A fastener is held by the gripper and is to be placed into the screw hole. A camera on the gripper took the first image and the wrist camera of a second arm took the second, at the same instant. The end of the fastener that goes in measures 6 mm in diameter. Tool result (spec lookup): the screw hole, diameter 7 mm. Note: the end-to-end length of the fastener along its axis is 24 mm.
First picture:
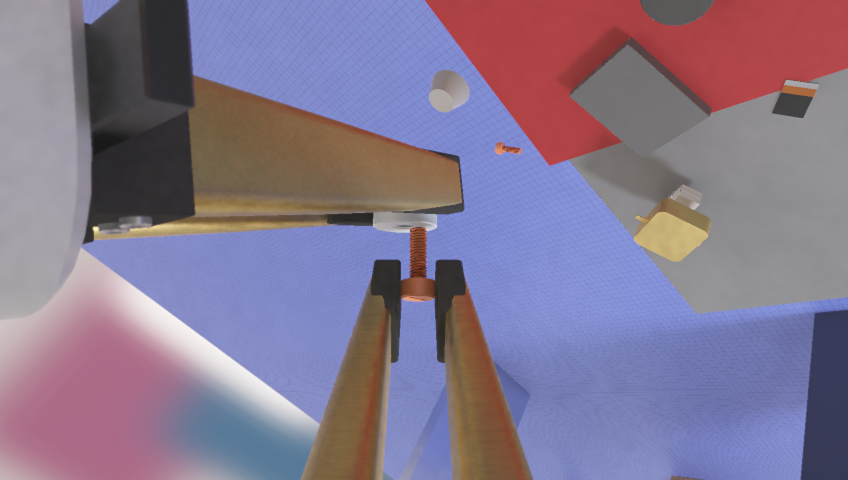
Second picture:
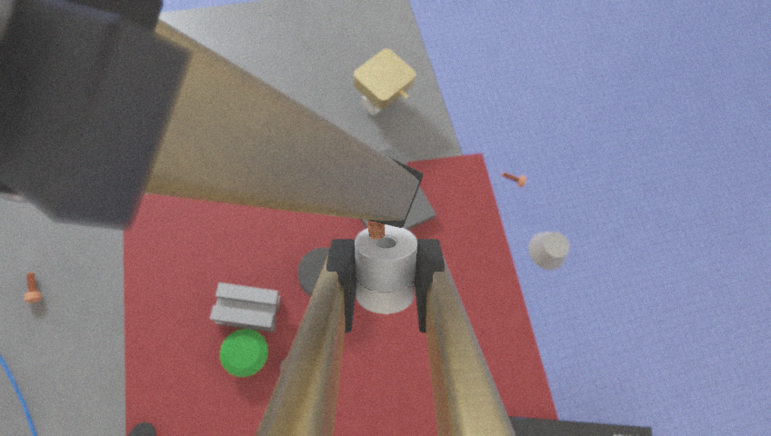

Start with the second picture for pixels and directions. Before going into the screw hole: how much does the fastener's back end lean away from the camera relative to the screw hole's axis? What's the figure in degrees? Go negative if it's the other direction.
-6
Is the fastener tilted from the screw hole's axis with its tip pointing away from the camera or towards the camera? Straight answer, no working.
Away
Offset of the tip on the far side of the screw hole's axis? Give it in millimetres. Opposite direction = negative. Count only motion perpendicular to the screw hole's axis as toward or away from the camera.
3.3
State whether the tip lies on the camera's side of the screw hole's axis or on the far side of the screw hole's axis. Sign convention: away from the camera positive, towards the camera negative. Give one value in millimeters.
3.3
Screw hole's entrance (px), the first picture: (405, 227)
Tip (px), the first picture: (418, 229)
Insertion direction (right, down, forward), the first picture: [0.00, -0.99, 0.15]
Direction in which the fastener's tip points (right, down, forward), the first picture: [0.00, -0.96, 0.28]
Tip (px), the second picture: (377, 234)
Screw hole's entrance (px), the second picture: (386, 241)
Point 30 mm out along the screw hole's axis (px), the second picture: (387, 162)
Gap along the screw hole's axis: 0.6 mm
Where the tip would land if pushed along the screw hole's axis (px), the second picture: (377, 235)
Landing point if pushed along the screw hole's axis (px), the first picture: (418, 227)
